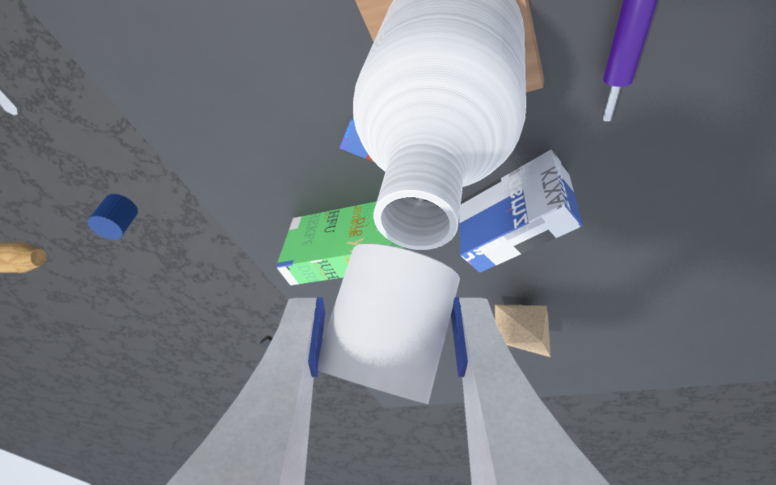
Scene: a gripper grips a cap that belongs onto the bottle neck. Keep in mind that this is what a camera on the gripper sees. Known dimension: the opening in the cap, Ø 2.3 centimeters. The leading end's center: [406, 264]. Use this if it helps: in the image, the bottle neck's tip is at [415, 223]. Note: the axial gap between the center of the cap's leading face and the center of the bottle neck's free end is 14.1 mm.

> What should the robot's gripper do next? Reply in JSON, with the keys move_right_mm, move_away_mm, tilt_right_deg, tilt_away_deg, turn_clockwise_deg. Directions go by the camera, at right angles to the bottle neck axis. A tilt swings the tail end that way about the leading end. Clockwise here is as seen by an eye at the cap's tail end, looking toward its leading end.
{"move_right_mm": 0.1, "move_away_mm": 0.7, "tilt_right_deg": 5, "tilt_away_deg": -24, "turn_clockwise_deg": 0}

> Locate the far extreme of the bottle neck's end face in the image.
[409, 248]

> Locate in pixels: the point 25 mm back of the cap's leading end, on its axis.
[374, 371]

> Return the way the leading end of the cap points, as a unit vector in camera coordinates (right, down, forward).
[0.28, -0.92, 0.28]

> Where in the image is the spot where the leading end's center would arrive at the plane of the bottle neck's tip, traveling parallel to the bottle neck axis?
[414, 221]

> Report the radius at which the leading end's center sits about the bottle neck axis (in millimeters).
1 mm
